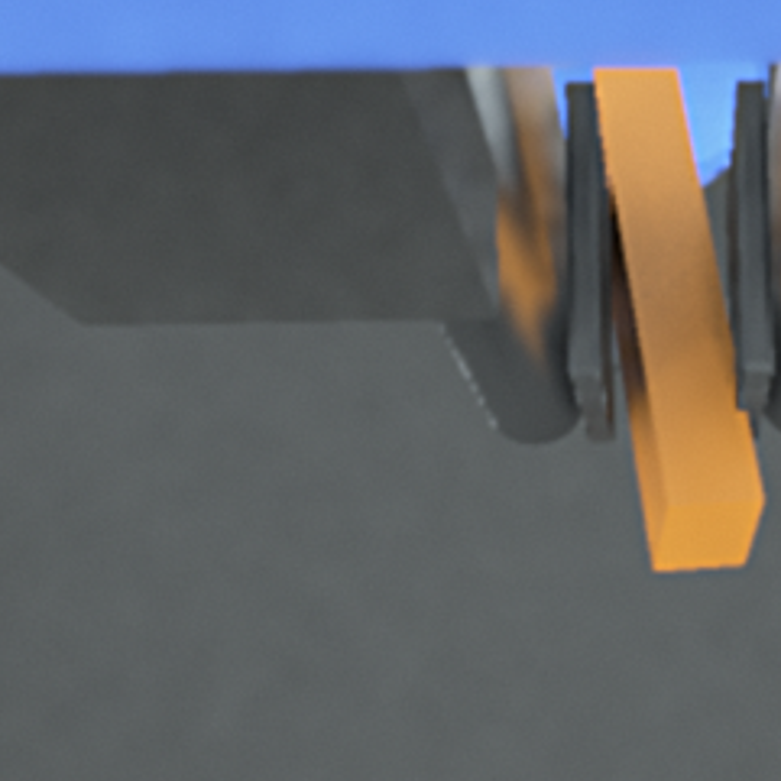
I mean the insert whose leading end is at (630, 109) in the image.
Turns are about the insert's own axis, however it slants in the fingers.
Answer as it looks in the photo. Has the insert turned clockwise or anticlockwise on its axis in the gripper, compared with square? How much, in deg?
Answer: 7 degrees clockwise

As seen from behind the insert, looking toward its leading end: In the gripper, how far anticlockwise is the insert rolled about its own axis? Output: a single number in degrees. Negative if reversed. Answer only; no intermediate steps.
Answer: -7
